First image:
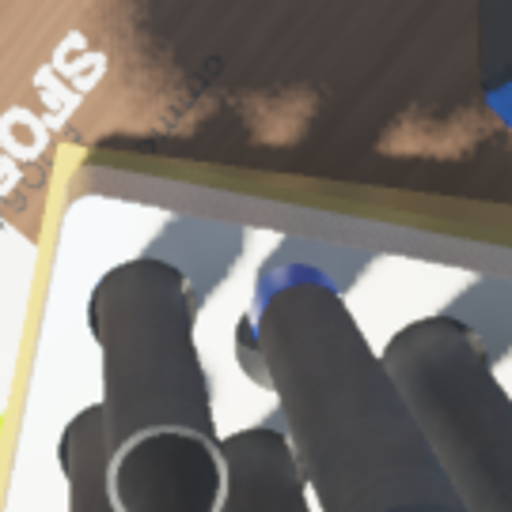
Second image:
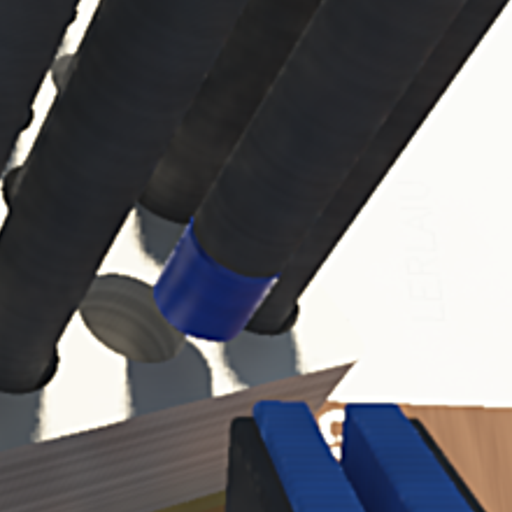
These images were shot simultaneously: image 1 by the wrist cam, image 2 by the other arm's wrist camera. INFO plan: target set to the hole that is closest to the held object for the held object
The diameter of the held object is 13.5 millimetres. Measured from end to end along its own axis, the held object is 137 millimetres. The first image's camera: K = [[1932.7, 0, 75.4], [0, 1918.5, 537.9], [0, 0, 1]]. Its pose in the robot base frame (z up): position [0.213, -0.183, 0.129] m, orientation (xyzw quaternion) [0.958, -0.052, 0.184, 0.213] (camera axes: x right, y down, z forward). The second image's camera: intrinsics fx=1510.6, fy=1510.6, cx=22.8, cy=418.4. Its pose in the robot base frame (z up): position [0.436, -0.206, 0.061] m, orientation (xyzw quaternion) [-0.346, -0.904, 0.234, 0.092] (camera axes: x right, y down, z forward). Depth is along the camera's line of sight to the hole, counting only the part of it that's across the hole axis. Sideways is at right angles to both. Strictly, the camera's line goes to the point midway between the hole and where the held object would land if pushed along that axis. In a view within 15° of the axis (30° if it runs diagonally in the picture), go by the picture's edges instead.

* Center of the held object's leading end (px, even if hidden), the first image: (294, 307)
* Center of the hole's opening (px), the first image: (288, 341)
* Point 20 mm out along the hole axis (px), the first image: (303, 375)
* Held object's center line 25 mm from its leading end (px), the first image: (315, 350)
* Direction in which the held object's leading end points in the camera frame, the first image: [0.00, -0.34, 0.94]
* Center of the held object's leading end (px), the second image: (195, 309)
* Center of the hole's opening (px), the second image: (132, 316)
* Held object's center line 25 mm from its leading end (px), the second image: (280, 176)
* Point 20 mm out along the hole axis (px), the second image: (191, 218)
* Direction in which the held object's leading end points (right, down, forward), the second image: [-0.34, 0.61, 0.72]
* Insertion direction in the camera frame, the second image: [-0.34, 0.61, 0.72]
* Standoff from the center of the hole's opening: 9.3 mm
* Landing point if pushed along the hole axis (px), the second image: (168, 352)
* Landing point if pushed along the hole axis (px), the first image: (287, 293)

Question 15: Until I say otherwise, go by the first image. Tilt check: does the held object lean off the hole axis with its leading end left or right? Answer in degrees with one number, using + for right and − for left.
0

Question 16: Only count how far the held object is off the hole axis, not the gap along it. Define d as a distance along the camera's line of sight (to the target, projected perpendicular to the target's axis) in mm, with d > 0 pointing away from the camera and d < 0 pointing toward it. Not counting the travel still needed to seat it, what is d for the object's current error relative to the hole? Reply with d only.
-6.9

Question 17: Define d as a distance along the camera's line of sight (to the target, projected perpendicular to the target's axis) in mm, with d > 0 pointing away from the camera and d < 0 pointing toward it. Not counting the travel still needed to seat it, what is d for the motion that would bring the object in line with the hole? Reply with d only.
6.9

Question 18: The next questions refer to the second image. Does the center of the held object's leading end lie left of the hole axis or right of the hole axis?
Right

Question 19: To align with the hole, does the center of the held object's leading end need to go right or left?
Left
